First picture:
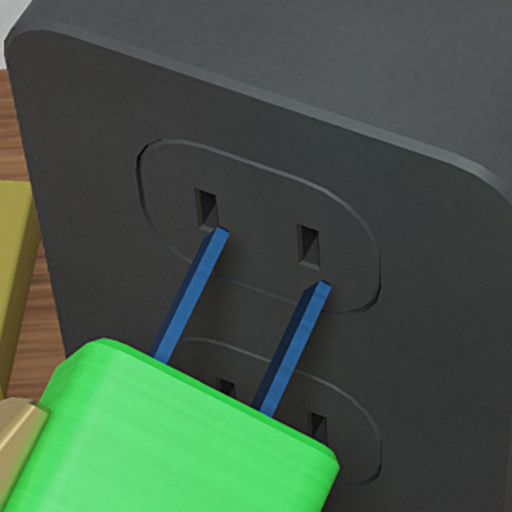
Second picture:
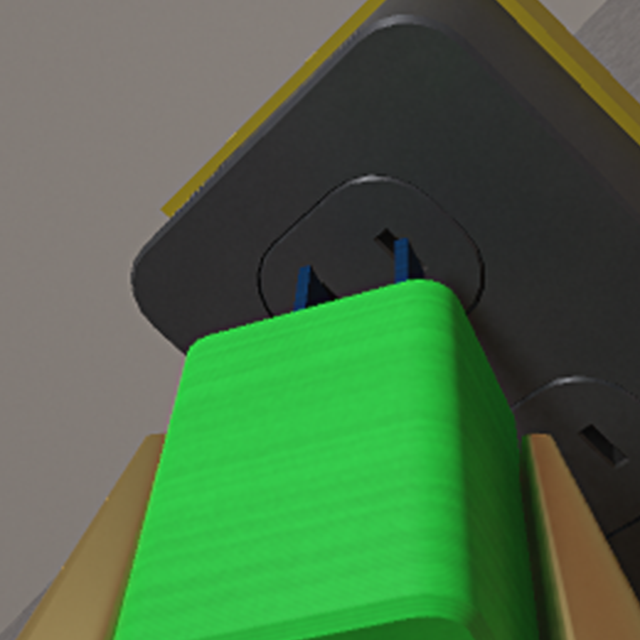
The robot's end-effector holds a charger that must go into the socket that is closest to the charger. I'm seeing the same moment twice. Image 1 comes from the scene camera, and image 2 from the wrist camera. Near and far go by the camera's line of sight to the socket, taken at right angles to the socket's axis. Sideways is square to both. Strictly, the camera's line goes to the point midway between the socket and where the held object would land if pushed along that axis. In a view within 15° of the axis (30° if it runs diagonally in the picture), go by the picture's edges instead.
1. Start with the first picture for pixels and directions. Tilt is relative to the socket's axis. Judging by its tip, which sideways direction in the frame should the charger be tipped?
Right
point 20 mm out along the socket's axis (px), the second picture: (325, 374)
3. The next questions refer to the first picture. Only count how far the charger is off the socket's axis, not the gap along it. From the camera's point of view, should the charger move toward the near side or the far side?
Toward the far side.
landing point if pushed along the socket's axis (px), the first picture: (289, 224)
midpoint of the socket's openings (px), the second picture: (367, 280)
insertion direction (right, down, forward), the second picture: [0.20, -0.35, 0.91]
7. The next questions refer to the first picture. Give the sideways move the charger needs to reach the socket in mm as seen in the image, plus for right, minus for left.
-2.8 mm
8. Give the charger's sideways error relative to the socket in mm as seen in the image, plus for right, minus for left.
+2.8 mm
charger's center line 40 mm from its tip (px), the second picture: (346, 584)
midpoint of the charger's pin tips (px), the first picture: (268, 259)
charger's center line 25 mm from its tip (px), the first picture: (171, 465)
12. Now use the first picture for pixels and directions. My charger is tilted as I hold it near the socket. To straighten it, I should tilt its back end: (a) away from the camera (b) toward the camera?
b
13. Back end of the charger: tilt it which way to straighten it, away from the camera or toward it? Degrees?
Toward the camera, 16°
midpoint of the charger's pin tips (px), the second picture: (362, 268)
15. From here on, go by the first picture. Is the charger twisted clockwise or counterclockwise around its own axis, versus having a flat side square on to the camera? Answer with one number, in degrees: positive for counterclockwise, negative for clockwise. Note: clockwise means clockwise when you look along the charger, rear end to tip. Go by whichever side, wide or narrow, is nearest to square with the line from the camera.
-9
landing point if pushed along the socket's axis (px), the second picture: (372, 247)
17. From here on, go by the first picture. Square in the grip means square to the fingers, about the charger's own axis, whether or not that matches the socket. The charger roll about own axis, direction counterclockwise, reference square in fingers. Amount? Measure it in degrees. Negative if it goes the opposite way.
21
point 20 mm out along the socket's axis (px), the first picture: (176, 365)
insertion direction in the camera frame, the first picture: [0.38, -0.70, 0.60]
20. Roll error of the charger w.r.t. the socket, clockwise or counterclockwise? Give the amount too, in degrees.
clockwise, 27°
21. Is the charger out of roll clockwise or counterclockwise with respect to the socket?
clockwise
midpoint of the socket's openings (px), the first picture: (257, 229)
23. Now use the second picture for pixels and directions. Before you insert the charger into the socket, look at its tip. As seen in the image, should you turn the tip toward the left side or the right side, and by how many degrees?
The right side, 15 degrees
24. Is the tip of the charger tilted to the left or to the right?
The tip is tilted to the left.
